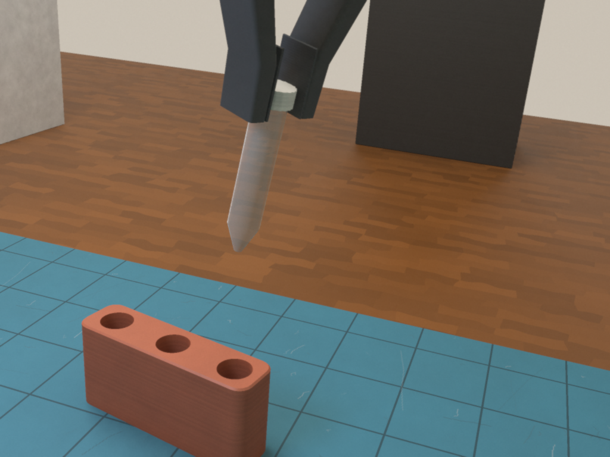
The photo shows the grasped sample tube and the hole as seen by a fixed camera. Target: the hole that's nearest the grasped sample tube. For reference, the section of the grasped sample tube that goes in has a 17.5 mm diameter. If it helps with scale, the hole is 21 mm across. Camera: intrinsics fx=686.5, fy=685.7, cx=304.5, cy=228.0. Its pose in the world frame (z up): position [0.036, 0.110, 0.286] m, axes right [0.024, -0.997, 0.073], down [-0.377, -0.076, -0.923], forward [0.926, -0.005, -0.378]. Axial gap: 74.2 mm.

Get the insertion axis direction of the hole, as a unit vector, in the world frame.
[0.00, 0.00, -1.00]
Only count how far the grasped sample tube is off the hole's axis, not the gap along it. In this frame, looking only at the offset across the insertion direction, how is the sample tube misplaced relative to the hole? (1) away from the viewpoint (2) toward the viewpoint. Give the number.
1
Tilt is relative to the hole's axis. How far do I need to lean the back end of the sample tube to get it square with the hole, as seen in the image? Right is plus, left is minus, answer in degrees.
-9°
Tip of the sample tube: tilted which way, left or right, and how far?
9° to the left
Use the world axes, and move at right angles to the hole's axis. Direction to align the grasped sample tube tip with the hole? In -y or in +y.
-y
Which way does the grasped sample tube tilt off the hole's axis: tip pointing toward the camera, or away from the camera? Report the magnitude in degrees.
Away, 5 degrees
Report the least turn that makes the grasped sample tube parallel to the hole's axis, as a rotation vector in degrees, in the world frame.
[-10, 4, 0]
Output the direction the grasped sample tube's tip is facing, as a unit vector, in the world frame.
[0.07, 0.17, -0.98]
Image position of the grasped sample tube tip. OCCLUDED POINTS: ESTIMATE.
(237, 250)
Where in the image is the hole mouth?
(234, 368)
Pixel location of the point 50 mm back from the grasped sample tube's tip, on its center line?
(256, 165)
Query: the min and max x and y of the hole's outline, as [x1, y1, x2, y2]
[216, 358, 252, 379]
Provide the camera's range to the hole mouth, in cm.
40.6 cm
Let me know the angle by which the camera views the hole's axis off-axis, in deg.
56 degrees
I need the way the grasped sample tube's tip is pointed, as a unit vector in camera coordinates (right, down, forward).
[-0.23, 0.87, 0.44]
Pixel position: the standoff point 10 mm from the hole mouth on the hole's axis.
(235, 354)
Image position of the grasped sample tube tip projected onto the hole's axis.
(239, 251)
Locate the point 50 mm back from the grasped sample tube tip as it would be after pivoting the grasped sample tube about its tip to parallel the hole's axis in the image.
(241, 160)
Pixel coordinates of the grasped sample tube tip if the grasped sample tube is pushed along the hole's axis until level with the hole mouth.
(233, 366)
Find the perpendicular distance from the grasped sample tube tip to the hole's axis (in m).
0.0023 m
